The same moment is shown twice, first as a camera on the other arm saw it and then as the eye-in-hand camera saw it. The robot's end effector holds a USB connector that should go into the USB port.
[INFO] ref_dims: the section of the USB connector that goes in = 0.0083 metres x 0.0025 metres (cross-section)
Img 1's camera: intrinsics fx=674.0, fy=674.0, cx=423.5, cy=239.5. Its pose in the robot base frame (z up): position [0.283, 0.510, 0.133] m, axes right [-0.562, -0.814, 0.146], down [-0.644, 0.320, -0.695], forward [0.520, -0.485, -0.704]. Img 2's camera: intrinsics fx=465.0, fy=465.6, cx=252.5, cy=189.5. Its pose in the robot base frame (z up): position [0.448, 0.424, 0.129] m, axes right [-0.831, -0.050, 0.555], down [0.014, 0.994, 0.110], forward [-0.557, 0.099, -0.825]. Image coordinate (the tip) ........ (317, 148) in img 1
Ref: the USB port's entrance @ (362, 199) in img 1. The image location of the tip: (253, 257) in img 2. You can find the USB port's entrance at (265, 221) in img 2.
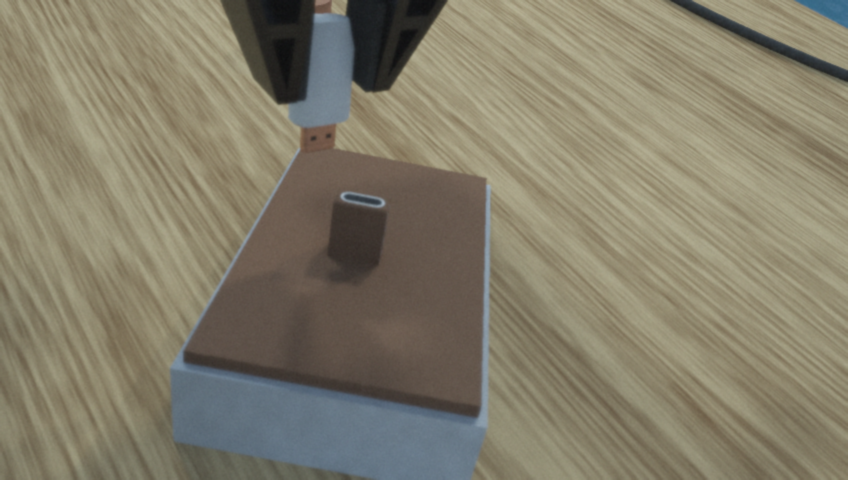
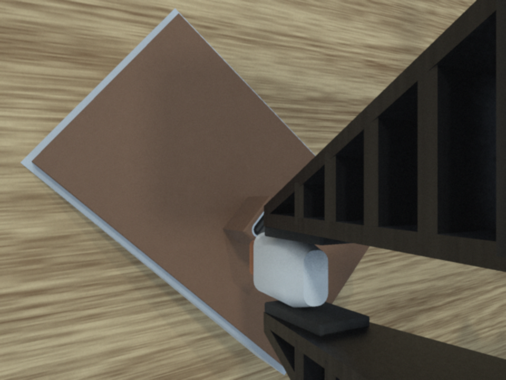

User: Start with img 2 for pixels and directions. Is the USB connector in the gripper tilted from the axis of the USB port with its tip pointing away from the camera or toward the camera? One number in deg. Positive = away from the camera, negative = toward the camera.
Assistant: 1.1
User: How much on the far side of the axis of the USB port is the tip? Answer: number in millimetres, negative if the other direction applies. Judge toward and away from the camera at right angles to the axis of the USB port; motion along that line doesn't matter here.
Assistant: -6.6
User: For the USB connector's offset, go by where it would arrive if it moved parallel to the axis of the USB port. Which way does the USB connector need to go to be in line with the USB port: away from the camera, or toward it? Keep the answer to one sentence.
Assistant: It needs to go away from the camera.
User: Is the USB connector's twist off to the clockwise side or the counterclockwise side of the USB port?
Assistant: counterclockwise
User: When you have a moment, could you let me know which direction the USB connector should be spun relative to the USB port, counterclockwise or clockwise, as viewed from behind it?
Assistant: Clockwise
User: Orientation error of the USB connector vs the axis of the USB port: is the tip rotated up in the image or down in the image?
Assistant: Up
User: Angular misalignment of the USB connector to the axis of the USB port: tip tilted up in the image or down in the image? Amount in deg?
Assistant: Up, 1.8°
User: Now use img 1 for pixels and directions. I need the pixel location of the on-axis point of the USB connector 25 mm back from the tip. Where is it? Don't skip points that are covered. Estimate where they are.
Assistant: (323, 35)
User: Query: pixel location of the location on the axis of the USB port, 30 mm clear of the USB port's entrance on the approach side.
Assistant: (380, 73)
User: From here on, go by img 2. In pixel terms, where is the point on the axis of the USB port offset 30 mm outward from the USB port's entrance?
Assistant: (329, 225)
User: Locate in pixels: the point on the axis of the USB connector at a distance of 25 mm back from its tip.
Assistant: (306, 275)
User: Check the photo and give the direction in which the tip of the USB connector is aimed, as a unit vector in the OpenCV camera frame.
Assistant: [-0.40, 0.00, 0.92]
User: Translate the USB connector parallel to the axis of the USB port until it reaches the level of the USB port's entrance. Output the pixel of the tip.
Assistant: (237, 253)
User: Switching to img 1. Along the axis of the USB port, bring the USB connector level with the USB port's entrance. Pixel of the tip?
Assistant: (313, 188)
